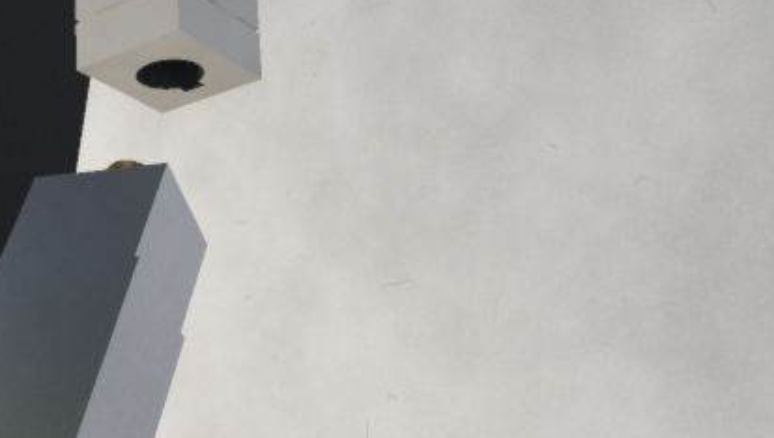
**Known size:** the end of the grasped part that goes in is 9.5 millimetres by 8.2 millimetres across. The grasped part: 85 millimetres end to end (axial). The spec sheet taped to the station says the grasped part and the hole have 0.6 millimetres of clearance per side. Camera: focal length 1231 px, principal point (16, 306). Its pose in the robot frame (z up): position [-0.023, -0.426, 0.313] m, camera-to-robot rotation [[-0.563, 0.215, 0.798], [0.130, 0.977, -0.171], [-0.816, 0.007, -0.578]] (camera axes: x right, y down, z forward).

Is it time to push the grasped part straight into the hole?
Not yet. Swing the grasped part's back end 15.8° right and 23.1° to the far side, pivoting on its tip. Twist it 12.5° counterclockwise, as seen from its back end. Move the grasped part 5.5 mm right and 5.0 mm to the near side. Then slide it straight in.

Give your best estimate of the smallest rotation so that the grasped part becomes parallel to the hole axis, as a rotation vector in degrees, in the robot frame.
[-27, 1, -6]

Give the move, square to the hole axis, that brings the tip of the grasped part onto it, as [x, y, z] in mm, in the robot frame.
[-7.4, 0.1, -0.9]

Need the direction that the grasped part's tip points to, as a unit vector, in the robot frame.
[0.11, -0.80, -0.59]

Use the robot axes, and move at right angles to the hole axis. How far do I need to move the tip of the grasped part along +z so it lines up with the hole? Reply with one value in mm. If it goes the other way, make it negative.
-0.9

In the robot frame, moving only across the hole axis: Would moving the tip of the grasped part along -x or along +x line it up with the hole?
-x
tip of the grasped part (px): (132, 180)
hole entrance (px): (170, 74)
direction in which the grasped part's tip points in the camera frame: [0.31, -0.77, 0.56]
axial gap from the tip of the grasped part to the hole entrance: 13.1 mm
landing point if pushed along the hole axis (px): (130, 92)
